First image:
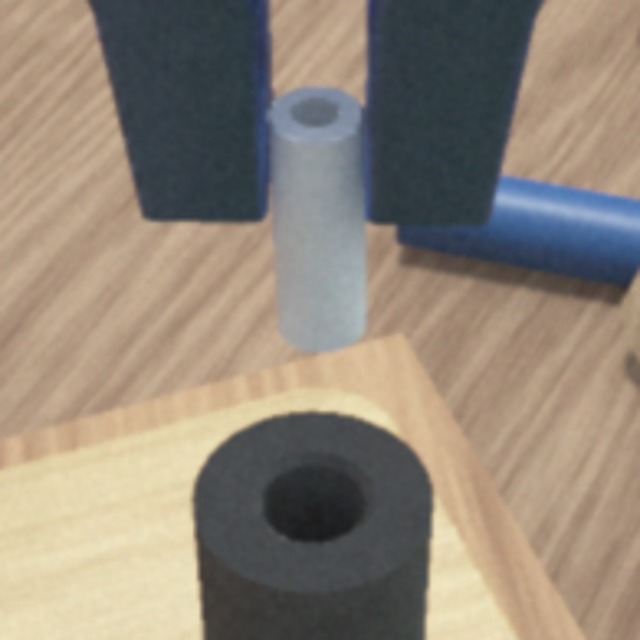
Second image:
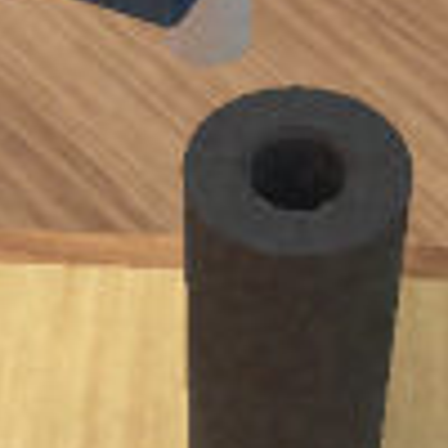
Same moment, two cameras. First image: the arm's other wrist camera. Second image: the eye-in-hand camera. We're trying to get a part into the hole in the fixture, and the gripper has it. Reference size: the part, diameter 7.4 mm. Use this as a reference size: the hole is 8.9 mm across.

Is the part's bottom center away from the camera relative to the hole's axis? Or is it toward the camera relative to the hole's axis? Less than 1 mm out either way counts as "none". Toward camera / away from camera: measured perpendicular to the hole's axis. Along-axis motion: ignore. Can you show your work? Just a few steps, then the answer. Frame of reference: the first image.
The first image: bottom at [321, 323], hole at [313, 497]
The second image: bottom at [208, 37], hole at [297, 167]
Let g be the gap along the axis, d the offset away from the first image's camera, and s the offset to the right in the first image
s ≈ 0.8 mm
In the first image it looks 14.6 mm out along the axis: 0.66 g + 0.75 d = 14.6
In the second image it looks -8.2 mm across the axis (right is positive): -0.94 d + 0.34 s = -8.2
Solving: g = 11.9 mm, d = 9.0 mm
Answer: Away
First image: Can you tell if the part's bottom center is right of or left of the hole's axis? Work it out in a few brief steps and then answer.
Bottom at [321, 323], hole at [313, 497]
Gap along the axis ≈ 11.9 mm
Pushed straight in, it lands at [322, 420]
Its miss has a component of 9.3 px right
Scale that way ≈ 11.53 px/mm
Offset = 9.3 / 11.53 = 0.8 mm
Answer: Right
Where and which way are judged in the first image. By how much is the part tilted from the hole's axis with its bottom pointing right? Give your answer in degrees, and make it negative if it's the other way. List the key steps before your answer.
Bottom at [321, 323]
20 mm back along its center line: [316, 125]
If it were straight, that would be at [321, 131]
The difference has a component of 4.9 px left
At about 13.2 px/mm, that's 4.9 / 13.2 = 0.4 mm
Its top leans asin(0.4 / 20) = 1° that way, so its bottom points right
Answer: +1
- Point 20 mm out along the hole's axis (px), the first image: [311, 327]
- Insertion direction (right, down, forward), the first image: [-0.02, 0.66, 0.75]
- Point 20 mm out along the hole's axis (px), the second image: [305, 1]
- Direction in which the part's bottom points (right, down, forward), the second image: [0.04, 0.65, 0.76]
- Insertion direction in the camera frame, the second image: [0.00, 0.65, 0.76]
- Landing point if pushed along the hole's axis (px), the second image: [208, 132]
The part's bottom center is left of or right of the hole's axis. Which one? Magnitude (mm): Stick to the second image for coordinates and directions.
Left, 8.1 mm
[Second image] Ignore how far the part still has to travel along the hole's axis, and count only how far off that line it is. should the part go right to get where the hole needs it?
yes
